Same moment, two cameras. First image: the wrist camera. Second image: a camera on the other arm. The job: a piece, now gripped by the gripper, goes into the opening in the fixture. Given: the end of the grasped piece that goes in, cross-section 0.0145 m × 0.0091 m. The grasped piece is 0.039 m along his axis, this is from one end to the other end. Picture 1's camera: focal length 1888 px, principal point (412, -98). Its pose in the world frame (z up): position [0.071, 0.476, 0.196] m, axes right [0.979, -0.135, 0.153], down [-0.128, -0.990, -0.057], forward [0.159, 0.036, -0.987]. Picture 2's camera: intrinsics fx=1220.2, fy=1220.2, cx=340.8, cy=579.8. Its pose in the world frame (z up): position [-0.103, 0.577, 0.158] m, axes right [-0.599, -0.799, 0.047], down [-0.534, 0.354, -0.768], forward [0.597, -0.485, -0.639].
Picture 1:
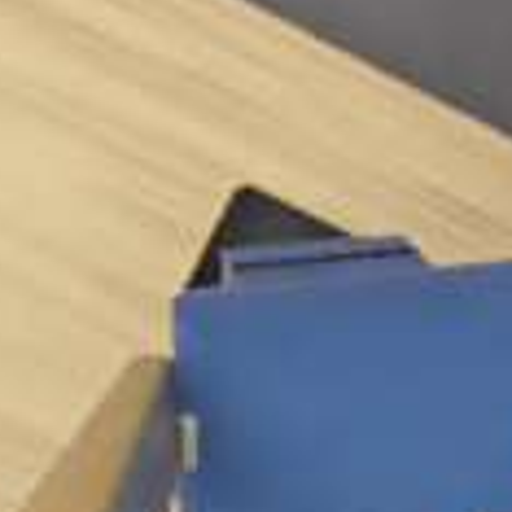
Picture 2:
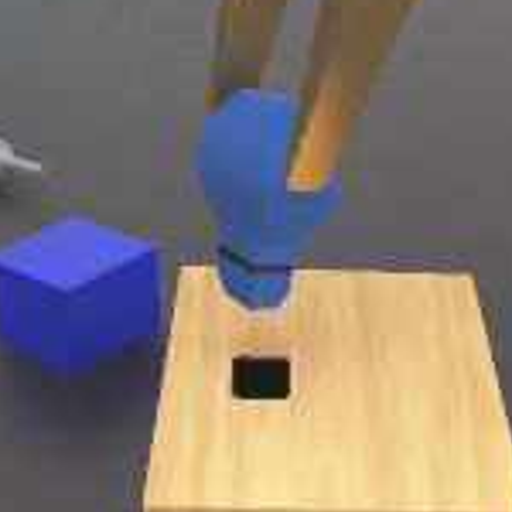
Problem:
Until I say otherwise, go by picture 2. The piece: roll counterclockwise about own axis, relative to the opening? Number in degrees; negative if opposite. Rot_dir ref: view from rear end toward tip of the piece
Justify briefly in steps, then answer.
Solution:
Across its tip, its midline runs from (236, 301) to (265, 300)
Matched to the opening, that would run from (234, 299) to (267, 303)
So it's rolled about 30° counterclockwise
Answer: 30
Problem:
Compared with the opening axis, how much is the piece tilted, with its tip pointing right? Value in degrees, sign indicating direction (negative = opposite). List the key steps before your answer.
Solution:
Tip at (251, 301)
30 mm back along its center line: (267, 145)
If it were straight, that would be at (251, 151)
The difference has a component of 16.5 px right
At about 5.39 px/mm, that's 16.5 / 5.39 = 3.1 mm
Its rear end leans asin(3.1 / 30) = 6° that way, so its tip points left
Answer: -6
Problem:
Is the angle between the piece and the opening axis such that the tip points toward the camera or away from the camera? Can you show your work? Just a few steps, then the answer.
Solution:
If it were straight, the piece would be seen about 63° from end-on
It's seen about 73° from end-on
Its rear end leans 73 - 63 = 10° away from the camera, so its tip points toward the camera
Answer: Toward
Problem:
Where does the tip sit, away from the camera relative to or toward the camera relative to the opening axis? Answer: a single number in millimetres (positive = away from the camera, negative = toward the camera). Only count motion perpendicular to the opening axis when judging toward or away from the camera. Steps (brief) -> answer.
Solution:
Tip at (251, 301), opening at (260, 377)
Gap along the axis ≈ 18.5 mm
Pushed straight in, it lands at (251, 381)
Its miss has a component of 5.1 px toward the camera
Scale that way ≈ 2.45 px/mm
Offset = 5.1 / 2.45 = 2.1 mm
Answer: -2.1
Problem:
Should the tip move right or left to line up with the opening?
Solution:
Right
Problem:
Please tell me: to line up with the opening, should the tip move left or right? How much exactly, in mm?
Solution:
Right, 2.0 mm
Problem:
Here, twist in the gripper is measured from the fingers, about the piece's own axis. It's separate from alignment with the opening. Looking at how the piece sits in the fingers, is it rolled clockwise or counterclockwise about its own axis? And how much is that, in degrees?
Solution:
Clockwise, 1°
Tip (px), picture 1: (304, 281)
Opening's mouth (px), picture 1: (295, 282)
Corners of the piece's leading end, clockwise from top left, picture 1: (239, 248), (366, 236), (367, 314), (241, 327)
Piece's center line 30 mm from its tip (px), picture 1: (400, 423)
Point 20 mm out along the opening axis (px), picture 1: (318, 318)
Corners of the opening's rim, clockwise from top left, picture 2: (235, 356), (287, 358), (286, 398), (232, 396)
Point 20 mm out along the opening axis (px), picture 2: (261, 289)
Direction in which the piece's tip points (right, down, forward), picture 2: [-0.14, 0.86, 0.48]
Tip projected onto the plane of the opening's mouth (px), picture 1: (284, 252)
